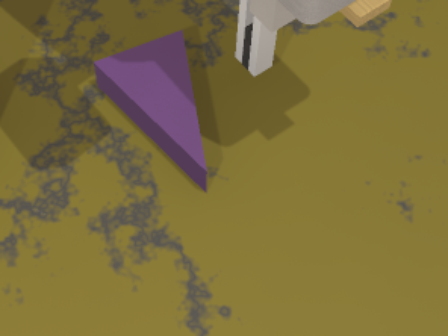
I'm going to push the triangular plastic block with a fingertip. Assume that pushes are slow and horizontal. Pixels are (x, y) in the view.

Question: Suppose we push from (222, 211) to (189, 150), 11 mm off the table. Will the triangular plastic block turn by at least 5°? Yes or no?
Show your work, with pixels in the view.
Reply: In the view, it goes mostly up.
The center of mass is at (160, 97).
The push's line passes through the center of mass.
Pushing up, through the center of mass, slides it with almost no turn.
Answer: No
